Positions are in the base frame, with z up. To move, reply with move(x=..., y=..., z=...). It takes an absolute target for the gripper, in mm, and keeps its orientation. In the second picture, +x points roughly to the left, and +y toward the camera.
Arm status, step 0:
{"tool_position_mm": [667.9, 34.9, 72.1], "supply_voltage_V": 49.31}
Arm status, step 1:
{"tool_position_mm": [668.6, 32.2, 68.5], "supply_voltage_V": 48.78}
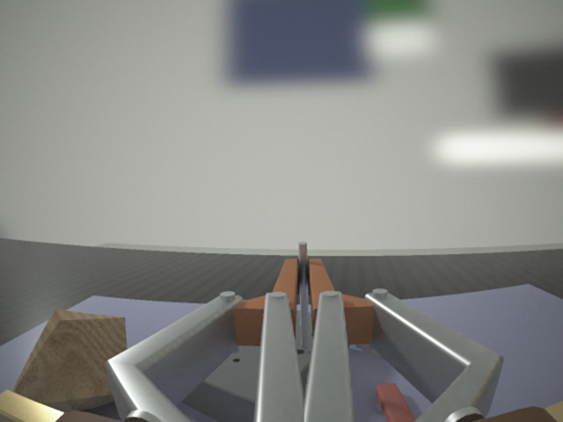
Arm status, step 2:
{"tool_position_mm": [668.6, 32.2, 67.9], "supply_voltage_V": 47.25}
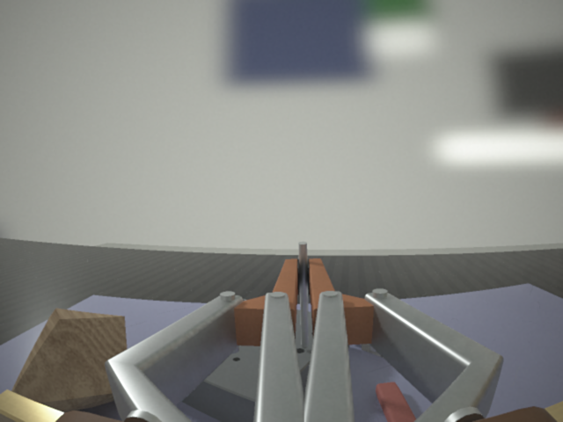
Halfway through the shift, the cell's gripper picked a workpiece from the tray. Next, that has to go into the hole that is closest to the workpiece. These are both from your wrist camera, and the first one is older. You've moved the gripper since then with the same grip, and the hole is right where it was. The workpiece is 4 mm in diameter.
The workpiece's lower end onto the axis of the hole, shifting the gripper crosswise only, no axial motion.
move(x=671.3, y=33.8, z=67.9)

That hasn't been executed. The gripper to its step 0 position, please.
move(x=667.9, y=34.9, z=72.1)
